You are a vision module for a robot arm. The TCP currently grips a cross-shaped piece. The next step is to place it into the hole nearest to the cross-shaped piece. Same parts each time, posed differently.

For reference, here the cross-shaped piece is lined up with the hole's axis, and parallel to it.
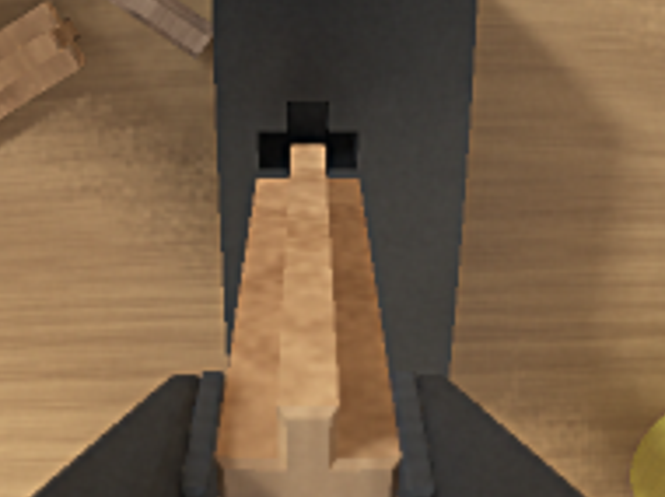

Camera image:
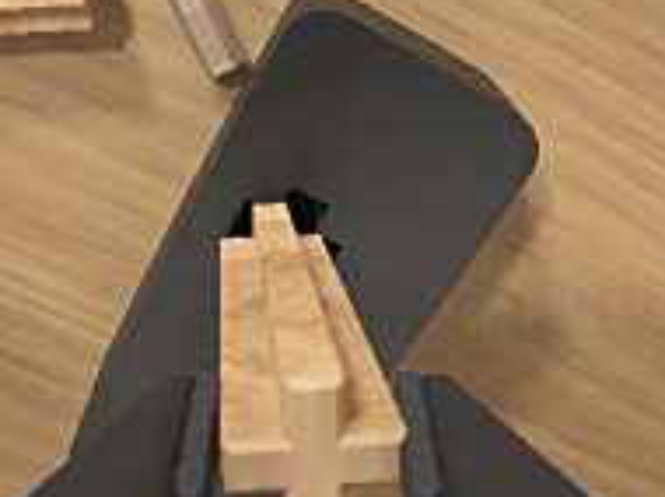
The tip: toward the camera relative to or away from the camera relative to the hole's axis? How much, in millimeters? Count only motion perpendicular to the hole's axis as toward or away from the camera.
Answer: 0 mm
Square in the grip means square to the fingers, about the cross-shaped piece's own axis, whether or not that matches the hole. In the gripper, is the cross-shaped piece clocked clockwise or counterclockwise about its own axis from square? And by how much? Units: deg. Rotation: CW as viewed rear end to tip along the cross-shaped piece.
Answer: Counterclockwise, 1°
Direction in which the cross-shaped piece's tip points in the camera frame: [-0.09, -0.38, 0.92]

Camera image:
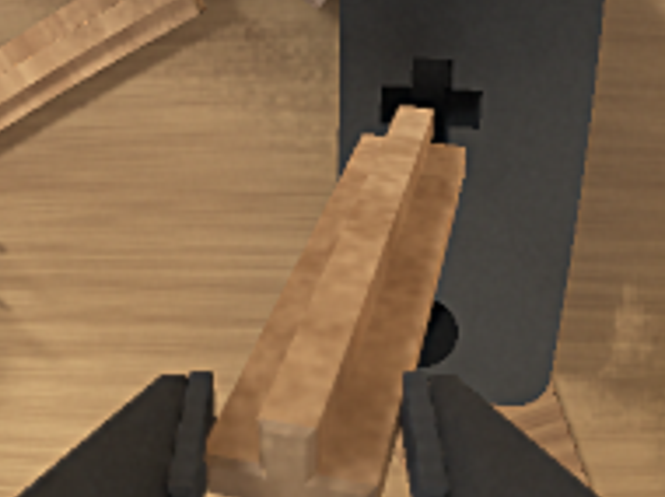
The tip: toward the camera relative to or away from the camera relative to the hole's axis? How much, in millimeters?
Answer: 0 mm
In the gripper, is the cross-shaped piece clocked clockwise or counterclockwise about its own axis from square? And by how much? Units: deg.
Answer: 0°
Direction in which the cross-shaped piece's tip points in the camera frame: [0.25, -0.61, 0.76]

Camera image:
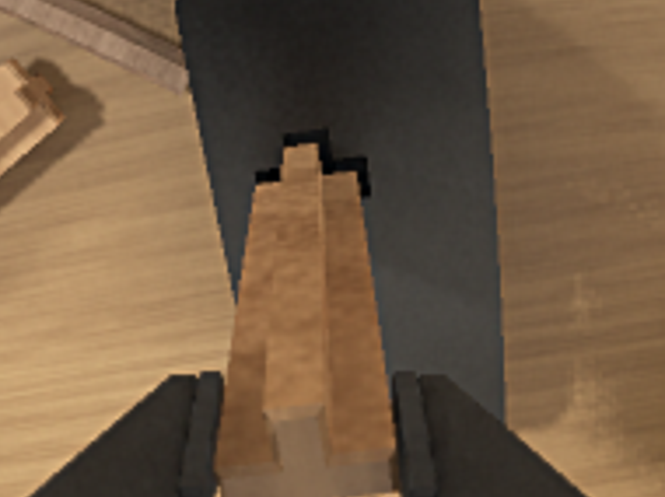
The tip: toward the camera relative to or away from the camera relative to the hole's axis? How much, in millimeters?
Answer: 0 mm
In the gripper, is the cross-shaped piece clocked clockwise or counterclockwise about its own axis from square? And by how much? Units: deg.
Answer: Counterclockwise, 9°
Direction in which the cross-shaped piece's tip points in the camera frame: [0.00, -0.52, 0.85]

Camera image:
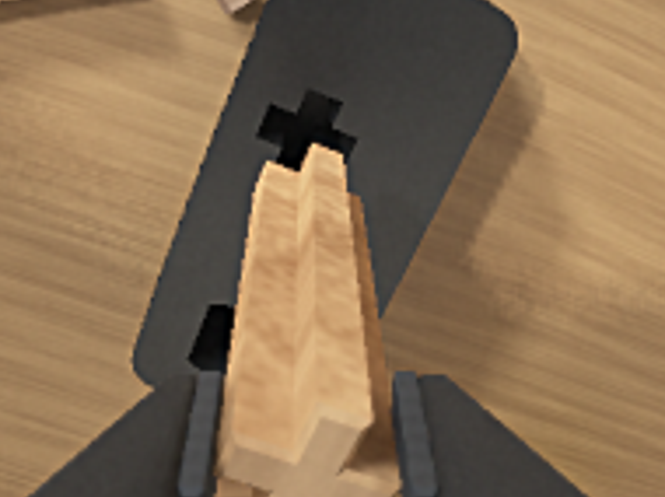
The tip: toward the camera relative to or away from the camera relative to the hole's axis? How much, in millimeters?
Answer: 0 mm
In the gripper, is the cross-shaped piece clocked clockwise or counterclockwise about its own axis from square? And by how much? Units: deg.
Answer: Clockwise, 23°
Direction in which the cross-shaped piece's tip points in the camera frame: [0.00, -0.52, 0.85]

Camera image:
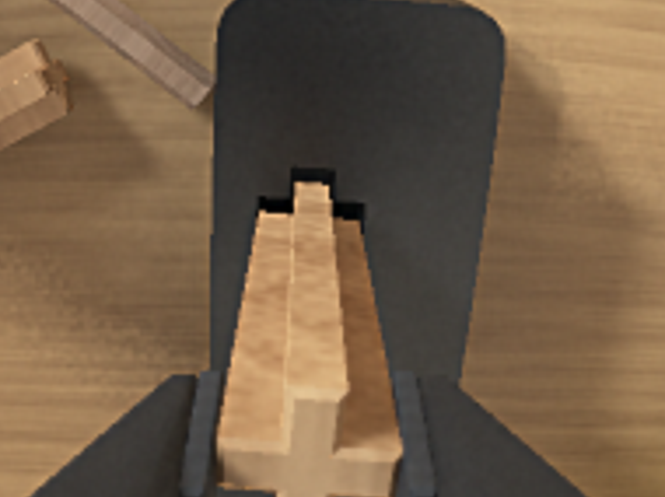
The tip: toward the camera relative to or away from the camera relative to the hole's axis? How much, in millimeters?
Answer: 0 mm
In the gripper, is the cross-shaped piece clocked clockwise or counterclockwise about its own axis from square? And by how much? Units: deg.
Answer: Clockwise, 6°
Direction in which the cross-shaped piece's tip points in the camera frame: [0.00, -0.43, 0.90]

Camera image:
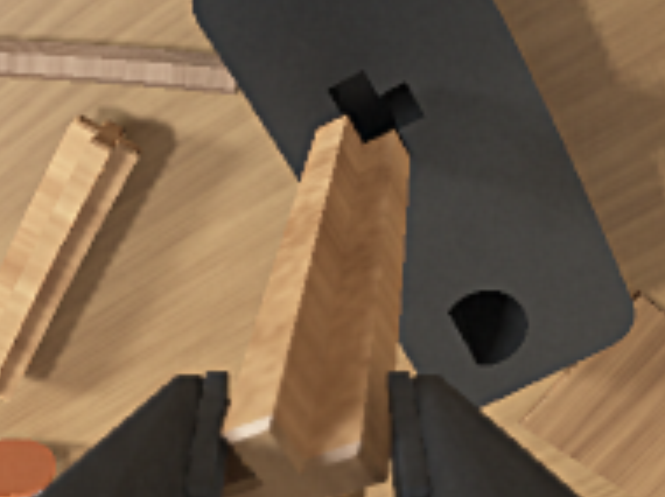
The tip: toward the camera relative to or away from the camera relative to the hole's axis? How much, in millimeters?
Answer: 0 mm
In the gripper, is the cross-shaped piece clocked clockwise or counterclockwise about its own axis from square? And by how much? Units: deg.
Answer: Counterclockwise, 30°
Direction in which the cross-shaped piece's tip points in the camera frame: [0.12, -0.59, 0.80]
